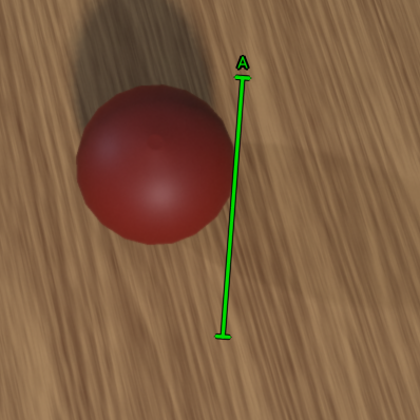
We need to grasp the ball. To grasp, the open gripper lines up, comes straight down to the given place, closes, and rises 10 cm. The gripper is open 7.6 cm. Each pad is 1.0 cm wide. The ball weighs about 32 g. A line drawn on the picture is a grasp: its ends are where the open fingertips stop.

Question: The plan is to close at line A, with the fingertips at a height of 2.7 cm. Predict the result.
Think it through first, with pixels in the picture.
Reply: Open fingertips: (222, 336) and (242, 77)
Way in: clear.
The fingers overlap it by 1.0 cm from their tips.
They only catch its edge, so the first finger pushes it aside.
Answer: A finger catches its edge, and pushes it aside.
